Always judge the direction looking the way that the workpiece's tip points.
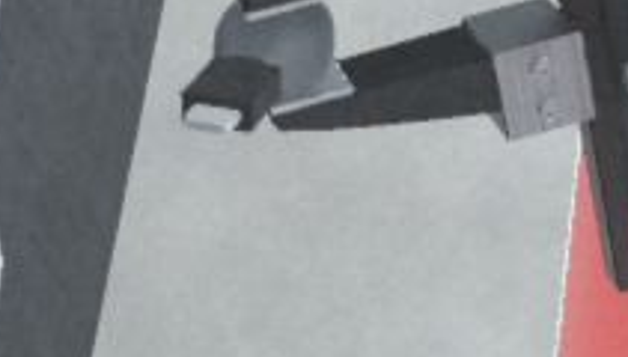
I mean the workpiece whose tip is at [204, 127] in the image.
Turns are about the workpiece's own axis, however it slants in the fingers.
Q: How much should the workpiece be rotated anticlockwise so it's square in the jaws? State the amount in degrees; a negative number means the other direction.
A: -13
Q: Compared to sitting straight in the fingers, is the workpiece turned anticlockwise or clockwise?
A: anticlockwise
